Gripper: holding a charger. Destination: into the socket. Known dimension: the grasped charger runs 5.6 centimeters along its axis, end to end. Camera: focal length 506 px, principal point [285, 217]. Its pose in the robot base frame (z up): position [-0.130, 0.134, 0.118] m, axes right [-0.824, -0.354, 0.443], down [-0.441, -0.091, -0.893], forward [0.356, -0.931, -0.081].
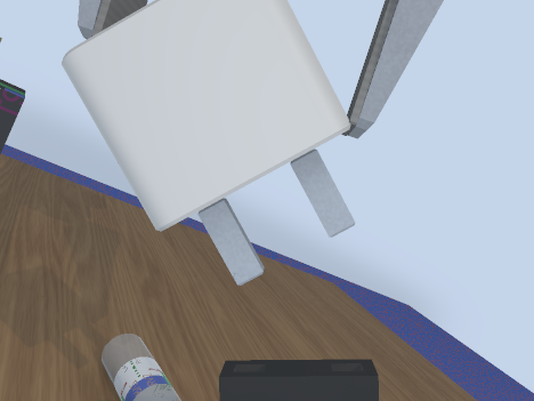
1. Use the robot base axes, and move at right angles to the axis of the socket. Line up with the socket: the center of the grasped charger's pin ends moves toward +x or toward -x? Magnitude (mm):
+x, 1.5 mm

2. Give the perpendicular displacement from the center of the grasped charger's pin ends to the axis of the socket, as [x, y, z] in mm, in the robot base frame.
[1.5, -3.6, -0.1]

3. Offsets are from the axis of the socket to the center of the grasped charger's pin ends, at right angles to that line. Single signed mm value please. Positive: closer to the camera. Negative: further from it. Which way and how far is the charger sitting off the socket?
3.9

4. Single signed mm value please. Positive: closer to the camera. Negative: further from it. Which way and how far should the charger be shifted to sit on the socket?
-3.9

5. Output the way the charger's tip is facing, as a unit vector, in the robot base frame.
[-0.74, -0.34, -0.58]

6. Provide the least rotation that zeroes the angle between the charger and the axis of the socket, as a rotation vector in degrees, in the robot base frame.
[12, -24, -2]

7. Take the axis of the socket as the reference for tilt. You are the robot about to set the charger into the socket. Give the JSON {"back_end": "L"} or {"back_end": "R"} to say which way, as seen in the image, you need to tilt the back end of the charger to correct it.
{"back_end": "R"}

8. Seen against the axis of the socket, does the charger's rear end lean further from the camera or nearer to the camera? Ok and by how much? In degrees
Nearer, 3°
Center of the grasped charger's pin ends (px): [297, 254]
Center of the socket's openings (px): [298, 367]
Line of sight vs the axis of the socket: 70°
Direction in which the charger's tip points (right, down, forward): [0.47, 0.87, 0.10]
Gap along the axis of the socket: 26.3 mm
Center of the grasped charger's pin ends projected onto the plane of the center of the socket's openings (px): [298, 374]
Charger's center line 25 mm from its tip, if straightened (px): [295, 137]
